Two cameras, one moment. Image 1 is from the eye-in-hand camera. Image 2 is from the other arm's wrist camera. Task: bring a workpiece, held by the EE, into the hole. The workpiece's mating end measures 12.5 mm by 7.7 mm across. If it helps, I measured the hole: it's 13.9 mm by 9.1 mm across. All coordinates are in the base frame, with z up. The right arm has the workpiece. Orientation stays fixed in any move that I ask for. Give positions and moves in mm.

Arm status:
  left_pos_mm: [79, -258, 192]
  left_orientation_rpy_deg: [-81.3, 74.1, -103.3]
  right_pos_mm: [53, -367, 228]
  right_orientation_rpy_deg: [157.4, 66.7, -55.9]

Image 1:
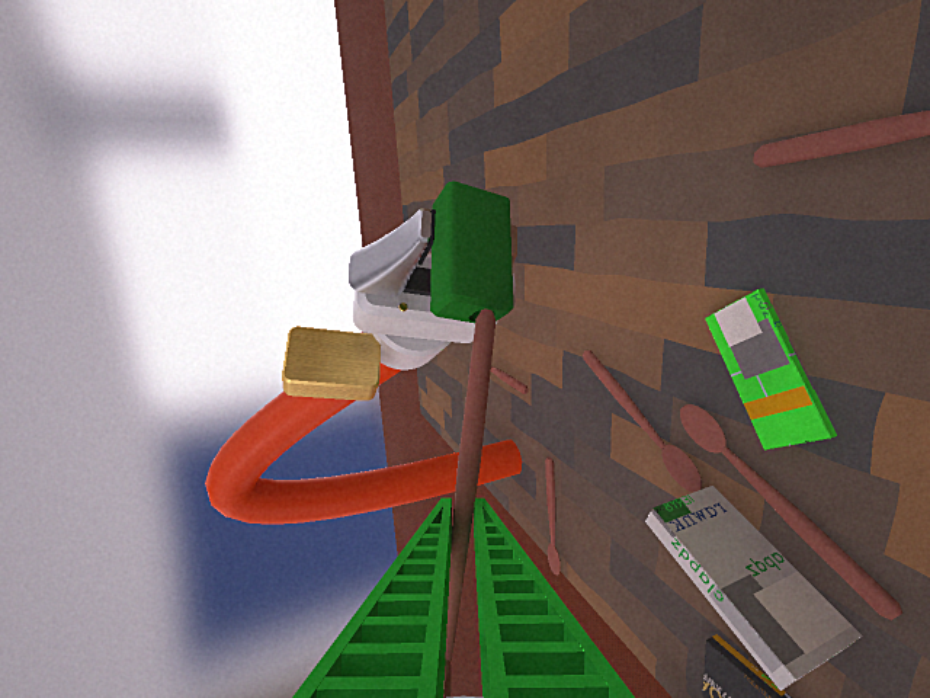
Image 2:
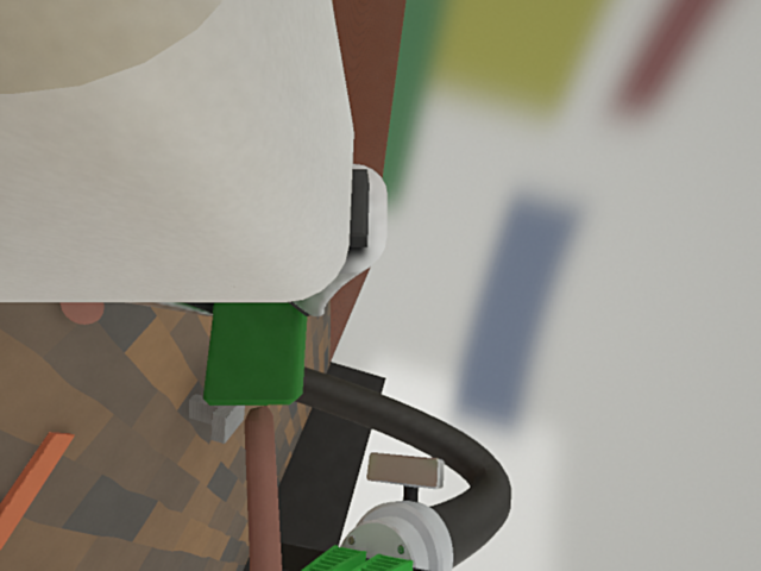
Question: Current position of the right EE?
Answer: [53, -367, 228]
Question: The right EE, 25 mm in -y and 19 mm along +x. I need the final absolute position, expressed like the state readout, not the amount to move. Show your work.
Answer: Now at [53, -367, 228]
Move by [19, -25, 0]
x: 53 + 19 = 72
y: -367 - 25 = -392
z: 228 + 0 = 228
Final answer: [72, -392, 228]
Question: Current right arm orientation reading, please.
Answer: [157.4, 66.7, -55.9]
